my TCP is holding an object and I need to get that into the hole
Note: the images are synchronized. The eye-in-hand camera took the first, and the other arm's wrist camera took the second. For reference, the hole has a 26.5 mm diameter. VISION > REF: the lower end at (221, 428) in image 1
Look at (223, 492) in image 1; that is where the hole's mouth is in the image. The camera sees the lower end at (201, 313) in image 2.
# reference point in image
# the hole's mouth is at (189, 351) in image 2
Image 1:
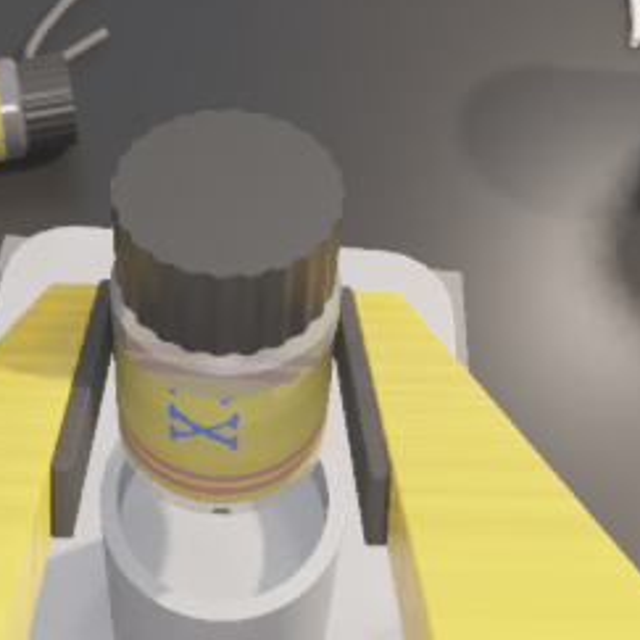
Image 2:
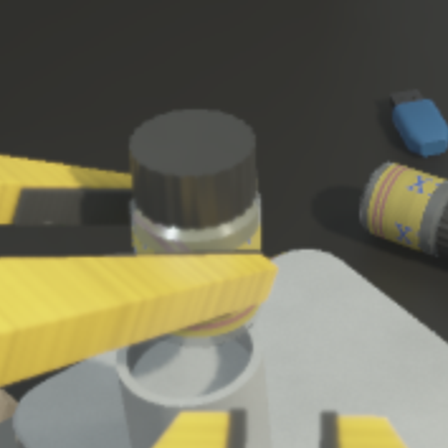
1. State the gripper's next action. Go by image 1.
Tilt the object's upper end 4° toward the camera, pivoting on its lower end. Shift the object 4.3 mm toward the camera. Then slide it straight in.
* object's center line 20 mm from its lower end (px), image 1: (224, 324)
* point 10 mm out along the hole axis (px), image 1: (224, 451)
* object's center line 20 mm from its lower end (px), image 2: (197, 234)
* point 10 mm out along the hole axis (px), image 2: (184, 315)
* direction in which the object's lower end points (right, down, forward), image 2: [0.00, 0.85, 0.52]
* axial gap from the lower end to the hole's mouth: 7.6 mm
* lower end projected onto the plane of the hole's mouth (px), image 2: (204, 340)
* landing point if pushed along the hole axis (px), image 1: (220, 460)

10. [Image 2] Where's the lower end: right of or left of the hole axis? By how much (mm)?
3.4 mm right
